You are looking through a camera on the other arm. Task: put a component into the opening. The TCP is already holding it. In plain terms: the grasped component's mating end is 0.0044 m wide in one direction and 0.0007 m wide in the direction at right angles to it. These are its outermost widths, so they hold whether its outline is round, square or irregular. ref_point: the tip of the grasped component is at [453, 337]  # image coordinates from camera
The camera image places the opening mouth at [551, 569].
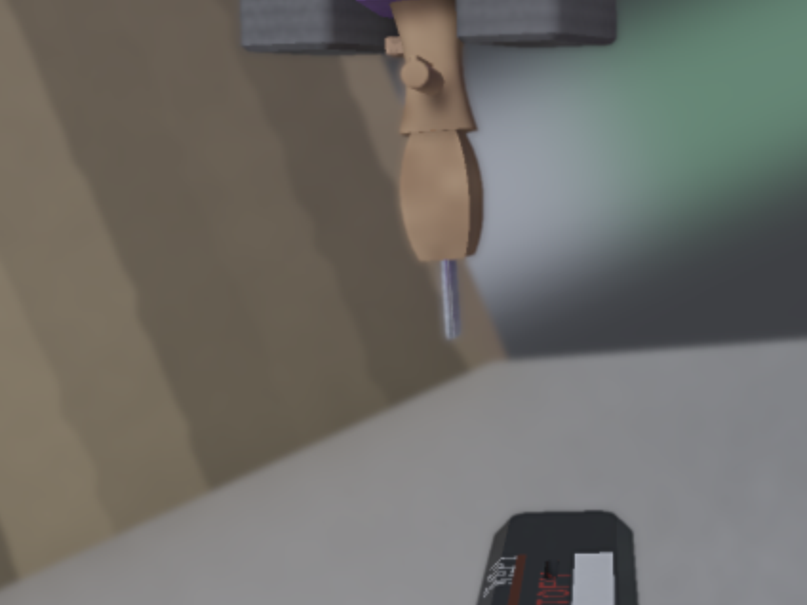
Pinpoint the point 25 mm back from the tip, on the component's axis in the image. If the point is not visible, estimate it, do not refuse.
[431, 14]
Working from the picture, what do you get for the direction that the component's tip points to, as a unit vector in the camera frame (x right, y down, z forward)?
[0.08, 1.00, -0.04]
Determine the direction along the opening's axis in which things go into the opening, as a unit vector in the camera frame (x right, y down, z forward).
[0.02, 1.00, 0.02]
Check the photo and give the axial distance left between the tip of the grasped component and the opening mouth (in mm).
17.4 mm
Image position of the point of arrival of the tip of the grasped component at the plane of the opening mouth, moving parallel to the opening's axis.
[458, 561]
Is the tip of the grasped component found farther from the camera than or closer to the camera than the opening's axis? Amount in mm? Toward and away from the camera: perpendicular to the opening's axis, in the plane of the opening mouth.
Farther, 3.0 mm
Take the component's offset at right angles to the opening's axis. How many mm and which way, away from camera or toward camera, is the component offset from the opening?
3.0 mm away from the camera.
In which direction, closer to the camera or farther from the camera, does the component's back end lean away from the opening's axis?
Farther
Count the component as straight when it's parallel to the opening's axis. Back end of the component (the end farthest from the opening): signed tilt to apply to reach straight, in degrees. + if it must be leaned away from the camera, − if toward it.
-4°
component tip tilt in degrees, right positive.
3
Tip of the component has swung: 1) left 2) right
2
